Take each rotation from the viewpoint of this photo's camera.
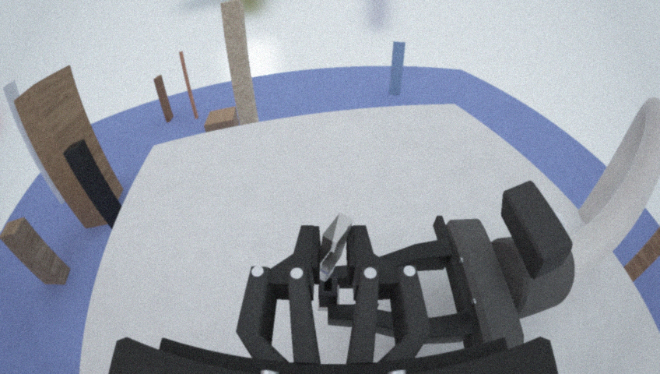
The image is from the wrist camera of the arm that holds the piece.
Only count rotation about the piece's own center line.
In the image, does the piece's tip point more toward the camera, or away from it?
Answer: Away
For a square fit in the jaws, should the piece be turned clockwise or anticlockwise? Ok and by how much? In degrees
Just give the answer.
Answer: Anticlockwise, 32°
